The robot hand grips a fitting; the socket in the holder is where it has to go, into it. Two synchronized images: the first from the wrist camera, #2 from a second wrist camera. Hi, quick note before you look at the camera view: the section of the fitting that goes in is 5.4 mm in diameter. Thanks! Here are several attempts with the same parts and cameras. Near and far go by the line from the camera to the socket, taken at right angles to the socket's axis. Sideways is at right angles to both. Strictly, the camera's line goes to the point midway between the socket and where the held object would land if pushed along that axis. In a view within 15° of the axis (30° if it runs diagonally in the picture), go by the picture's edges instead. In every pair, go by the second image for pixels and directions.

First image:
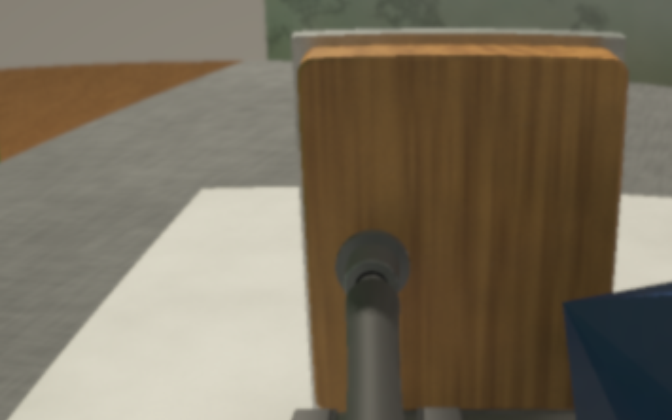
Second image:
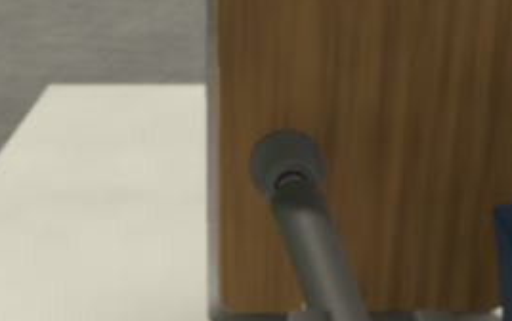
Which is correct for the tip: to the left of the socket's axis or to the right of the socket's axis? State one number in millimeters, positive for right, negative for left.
+0.1
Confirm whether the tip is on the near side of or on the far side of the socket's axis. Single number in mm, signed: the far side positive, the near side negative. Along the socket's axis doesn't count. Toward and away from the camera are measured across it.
+0.2
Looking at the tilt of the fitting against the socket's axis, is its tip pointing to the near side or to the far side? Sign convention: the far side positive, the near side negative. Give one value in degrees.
+2
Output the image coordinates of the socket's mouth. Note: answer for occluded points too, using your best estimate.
(291, 186)
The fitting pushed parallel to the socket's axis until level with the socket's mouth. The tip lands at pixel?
(292, 187)

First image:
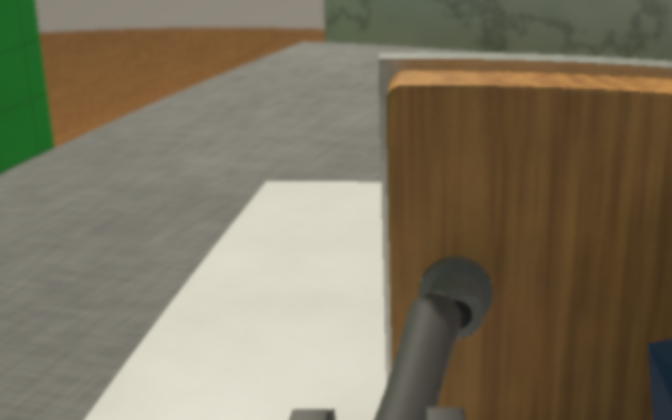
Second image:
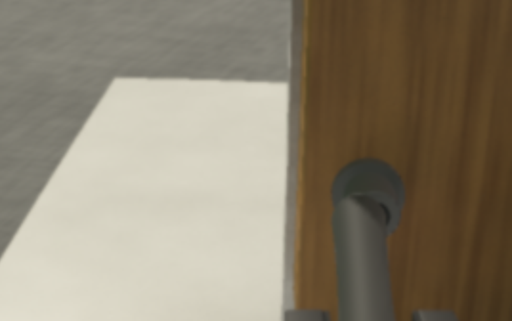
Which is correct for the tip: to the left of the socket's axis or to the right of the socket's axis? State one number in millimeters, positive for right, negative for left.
-2.5
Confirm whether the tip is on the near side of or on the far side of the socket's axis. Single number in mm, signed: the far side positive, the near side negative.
-3.1
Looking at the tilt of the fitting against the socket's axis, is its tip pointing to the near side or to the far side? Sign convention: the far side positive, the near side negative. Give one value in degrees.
+8
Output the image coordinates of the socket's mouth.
(374, 217)
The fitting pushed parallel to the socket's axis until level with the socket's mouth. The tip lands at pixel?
(357, 205)

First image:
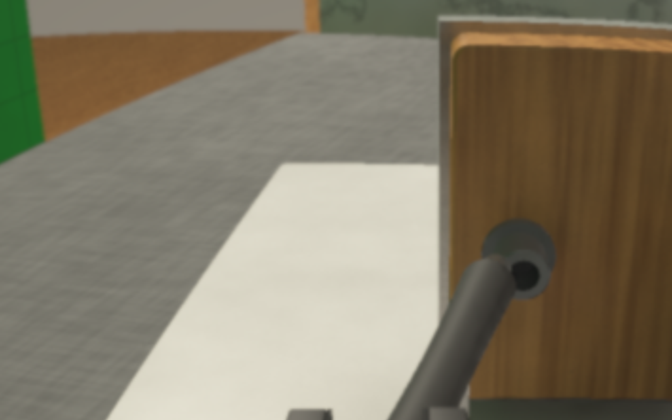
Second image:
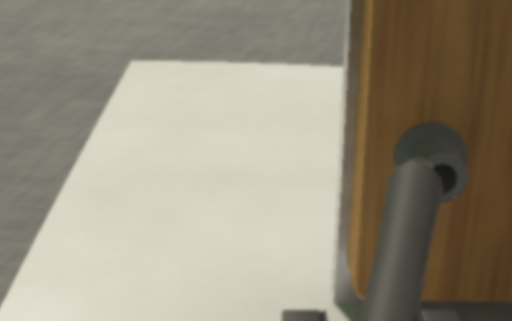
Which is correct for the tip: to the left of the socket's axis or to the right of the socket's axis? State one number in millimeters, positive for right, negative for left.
-3.1
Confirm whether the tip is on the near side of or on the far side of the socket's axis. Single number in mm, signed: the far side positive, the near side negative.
-5.0
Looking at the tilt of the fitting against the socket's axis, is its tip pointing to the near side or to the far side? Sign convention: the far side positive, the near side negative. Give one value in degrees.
+7
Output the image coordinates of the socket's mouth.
(441, 179)
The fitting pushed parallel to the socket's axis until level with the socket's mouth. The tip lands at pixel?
(415, 163)

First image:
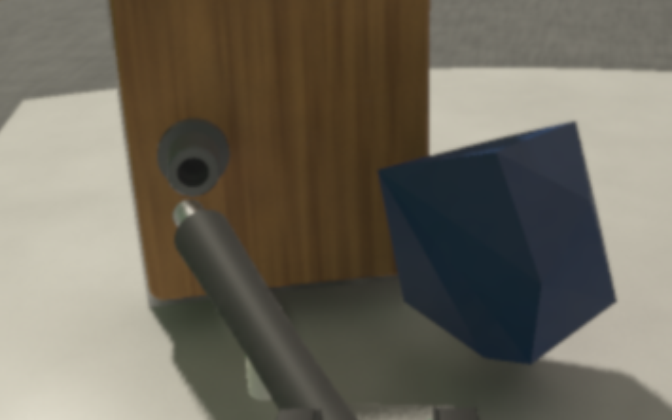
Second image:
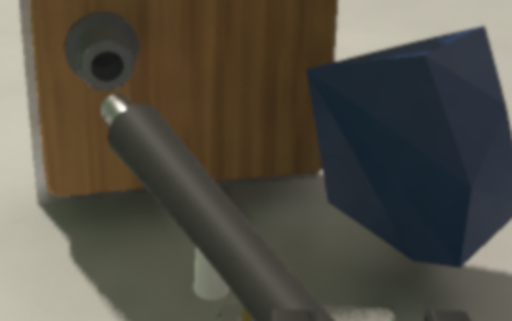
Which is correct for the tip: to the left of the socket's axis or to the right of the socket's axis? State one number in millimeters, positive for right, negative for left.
-0.6
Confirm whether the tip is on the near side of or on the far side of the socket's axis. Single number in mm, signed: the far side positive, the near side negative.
-1.0
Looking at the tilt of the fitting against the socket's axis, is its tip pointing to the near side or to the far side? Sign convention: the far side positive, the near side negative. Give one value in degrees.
-11
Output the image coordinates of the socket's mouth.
(107, 66)
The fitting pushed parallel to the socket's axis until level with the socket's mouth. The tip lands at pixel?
(102, 62)

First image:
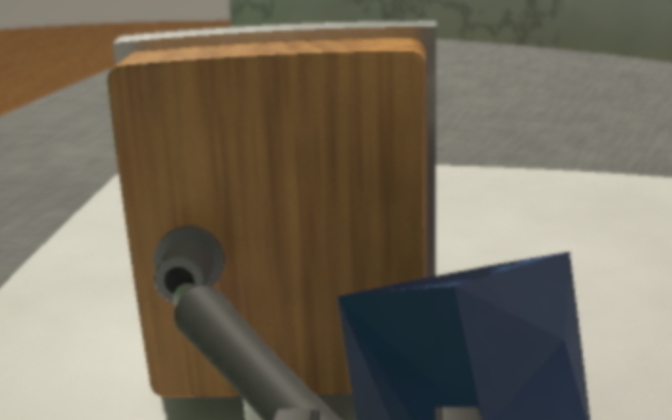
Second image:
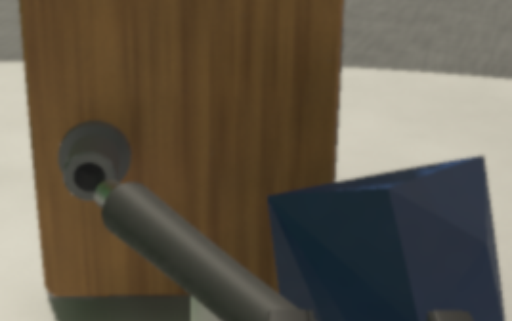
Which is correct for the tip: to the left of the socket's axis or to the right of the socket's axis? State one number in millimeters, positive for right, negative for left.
+3.9
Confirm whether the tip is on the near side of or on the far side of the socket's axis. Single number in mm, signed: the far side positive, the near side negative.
-4.4
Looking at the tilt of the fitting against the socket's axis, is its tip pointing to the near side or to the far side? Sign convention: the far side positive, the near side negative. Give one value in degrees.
+10
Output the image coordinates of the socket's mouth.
(89, 177)
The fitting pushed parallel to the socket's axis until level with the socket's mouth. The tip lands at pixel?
(115, 160)

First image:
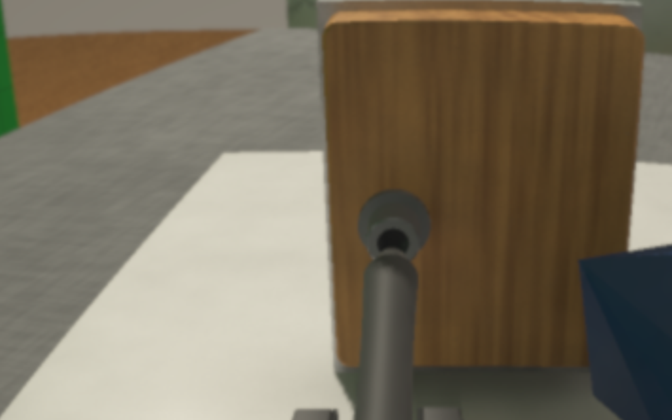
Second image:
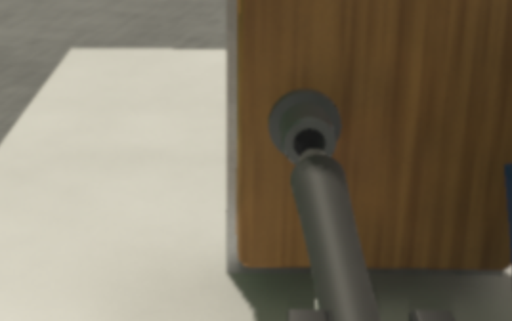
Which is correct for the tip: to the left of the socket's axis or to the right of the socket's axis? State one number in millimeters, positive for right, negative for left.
0.0
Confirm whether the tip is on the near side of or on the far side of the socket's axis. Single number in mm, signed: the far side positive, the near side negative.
0.0
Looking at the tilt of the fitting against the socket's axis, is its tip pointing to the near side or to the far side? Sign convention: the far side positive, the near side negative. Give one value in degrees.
0
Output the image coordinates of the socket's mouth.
(309, 143)
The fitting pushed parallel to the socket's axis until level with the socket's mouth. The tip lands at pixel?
(309, 143)
